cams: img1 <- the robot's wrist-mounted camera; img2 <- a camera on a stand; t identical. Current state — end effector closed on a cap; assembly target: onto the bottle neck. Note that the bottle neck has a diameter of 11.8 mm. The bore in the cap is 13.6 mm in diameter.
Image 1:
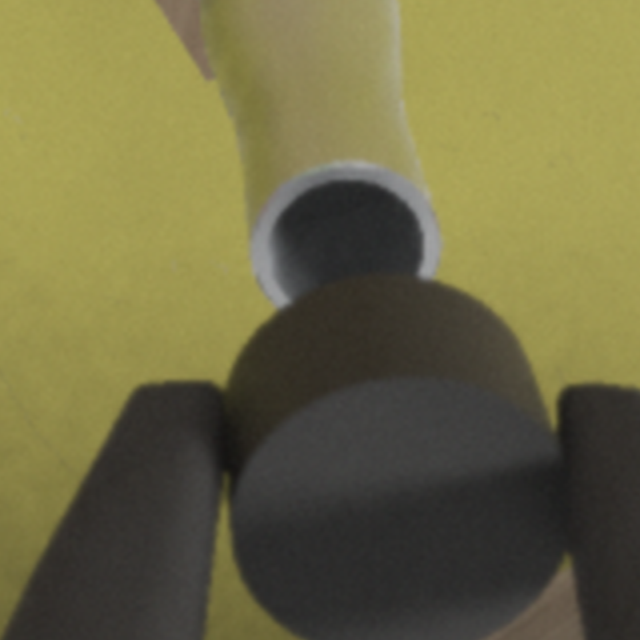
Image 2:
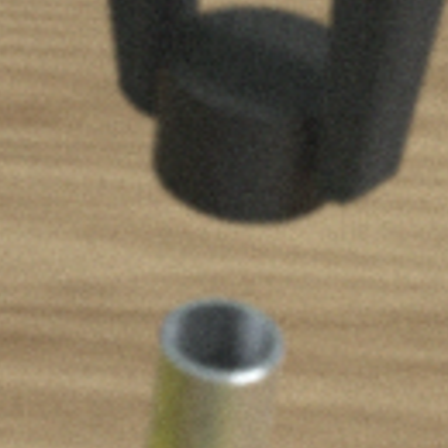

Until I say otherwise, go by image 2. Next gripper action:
It's lined up and straight, so slide it straight on.
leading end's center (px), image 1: [379, 410]
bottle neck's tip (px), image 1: [346, 250]
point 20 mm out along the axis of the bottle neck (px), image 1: [380, 413]
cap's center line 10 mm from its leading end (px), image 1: [401, 512]
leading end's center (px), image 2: [245, 169]
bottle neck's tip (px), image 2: [221, 337]
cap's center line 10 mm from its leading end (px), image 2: [260, 72]
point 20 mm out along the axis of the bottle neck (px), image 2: [248, 161]
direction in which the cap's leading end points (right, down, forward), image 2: [-0.07, 0.69, 0.72]
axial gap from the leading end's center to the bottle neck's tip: 19.3 mm
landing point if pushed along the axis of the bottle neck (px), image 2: [220, 338]
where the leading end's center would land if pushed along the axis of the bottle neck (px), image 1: [346, 253]
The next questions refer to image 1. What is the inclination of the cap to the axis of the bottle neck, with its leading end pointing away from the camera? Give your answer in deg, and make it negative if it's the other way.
0
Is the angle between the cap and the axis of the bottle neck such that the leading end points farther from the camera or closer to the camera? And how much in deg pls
0°
